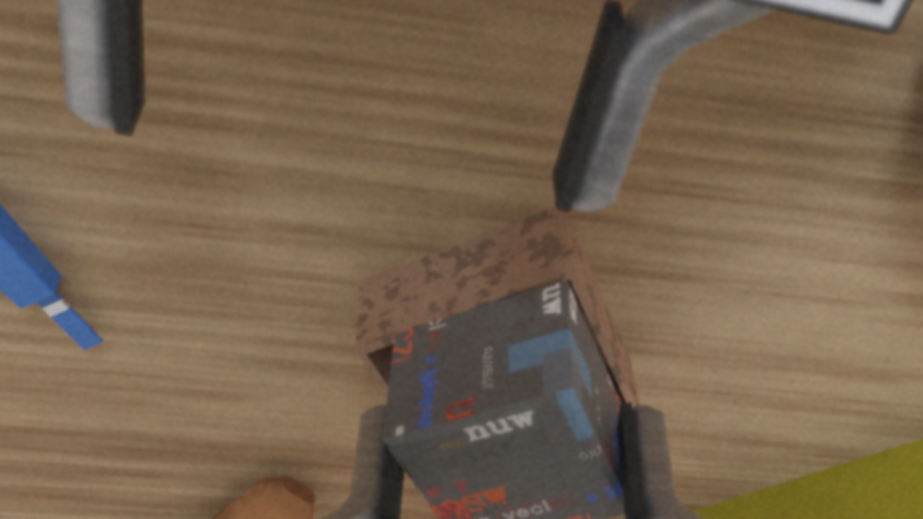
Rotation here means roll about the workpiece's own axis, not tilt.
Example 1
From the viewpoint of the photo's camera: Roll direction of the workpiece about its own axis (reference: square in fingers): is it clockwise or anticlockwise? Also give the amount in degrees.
21.2° anticlockwise
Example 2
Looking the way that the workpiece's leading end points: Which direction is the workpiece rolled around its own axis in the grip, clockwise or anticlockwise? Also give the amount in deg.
21.2° anticlockwise
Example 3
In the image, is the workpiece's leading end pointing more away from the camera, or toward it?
Away
